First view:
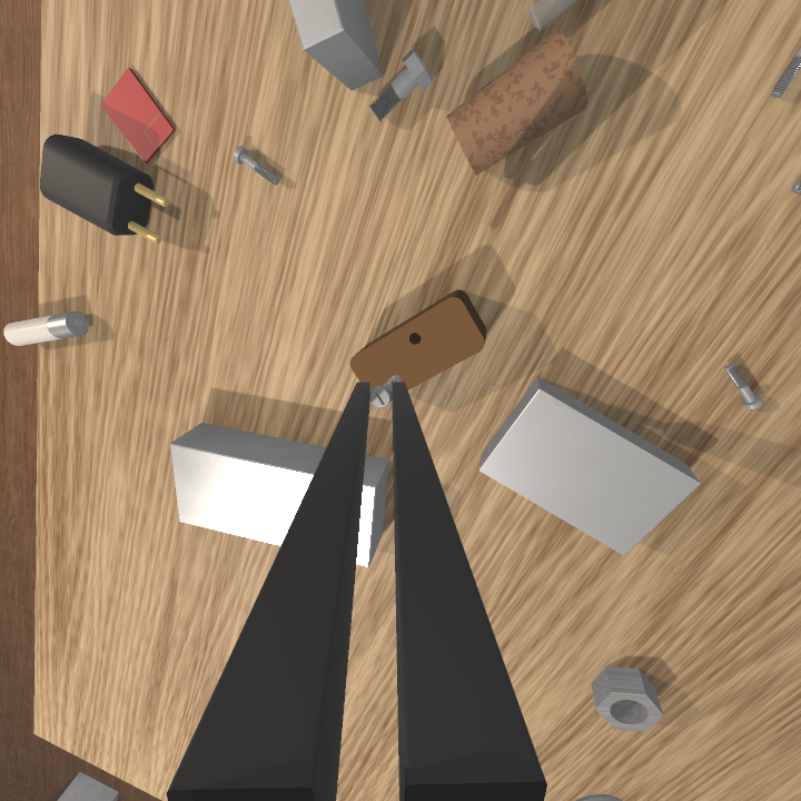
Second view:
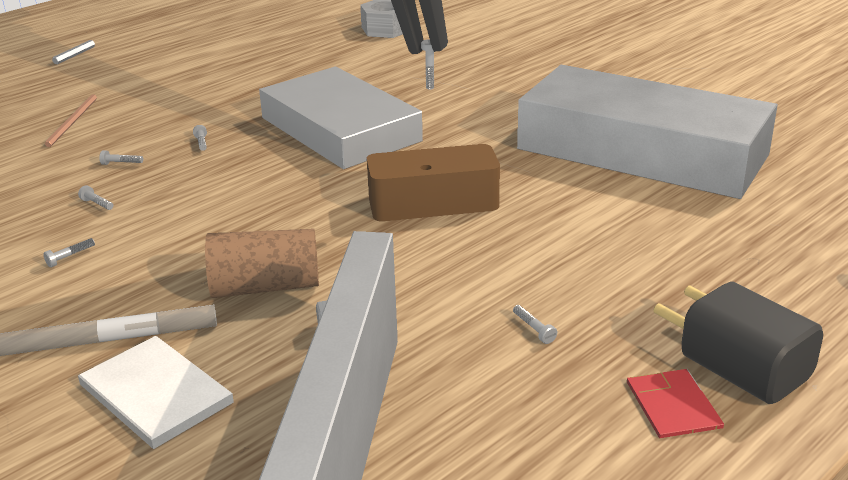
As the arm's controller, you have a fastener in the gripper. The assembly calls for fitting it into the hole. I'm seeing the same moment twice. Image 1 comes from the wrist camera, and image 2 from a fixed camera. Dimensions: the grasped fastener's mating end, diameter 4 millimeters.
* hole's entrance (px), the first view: (415, 338)
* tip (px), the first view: (396, 379)
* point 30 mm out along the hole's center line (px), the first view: (400, 356)
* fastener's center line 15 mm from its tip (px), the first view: (385, 391)
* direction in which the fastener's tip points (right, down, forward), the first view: [0.24, -0.33, 0.91]
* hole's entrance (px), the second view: (425, 167)
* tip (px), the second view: (430, 87)
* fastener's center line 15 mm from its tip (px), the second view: (429, 57)
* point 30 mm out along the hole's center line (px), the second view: (424, 109)
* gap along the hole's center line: 38.3 mm
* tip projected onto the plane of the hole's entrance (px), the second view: (431, 161)
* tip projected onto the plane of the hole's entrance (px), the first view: (414, 352)
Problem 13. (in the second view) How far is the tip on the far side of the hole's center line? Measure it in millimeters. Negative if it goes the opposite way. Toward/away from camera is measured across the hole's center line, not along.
6.1
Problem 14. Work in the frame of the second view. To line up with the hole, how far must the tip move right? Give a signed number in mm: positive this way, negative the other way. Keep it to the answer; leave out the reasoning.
-2.8
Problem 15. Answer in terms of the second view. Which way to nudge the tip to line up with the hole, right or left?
left
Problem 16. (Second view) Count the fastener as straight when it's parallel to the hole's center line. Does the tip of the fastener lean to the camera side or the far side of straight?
It leans to the far side, by 2°.
